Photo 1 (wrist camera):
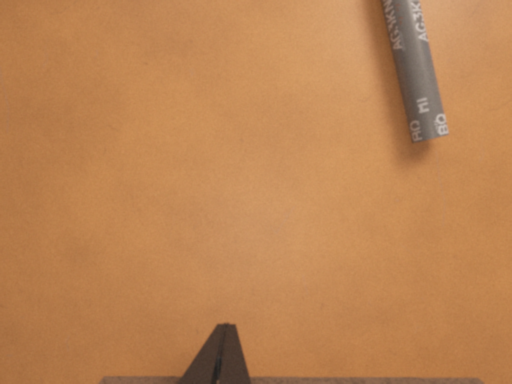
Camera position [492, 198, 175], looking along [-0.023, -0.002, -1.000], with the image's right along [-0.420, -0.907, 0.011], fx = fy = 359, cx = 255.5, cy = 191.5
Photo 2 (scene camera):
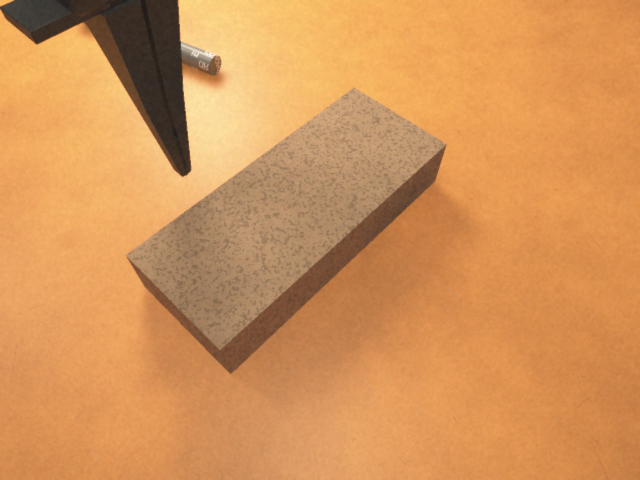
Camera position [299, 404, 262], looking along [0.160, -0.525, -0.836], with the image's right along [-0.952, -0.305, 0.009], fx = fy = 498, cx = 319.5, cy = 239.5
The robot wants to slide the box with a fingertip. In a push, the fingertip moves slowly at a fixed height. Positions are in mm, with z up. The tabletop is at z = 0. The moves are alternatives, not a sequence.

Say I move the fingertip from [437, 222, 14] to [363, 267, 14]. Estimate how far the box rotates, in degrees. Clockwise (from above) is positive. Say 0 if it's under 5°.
-27

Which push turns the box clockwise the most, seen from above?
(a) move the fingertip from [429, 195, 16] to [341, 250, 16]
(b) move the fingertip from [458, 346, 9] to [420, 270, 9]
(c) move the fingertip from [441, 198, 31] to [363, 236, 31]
(b)

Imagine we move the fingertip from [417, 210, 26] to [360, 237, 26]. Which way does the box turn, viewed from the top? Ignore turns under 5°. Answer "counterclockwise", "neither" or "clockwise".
neither
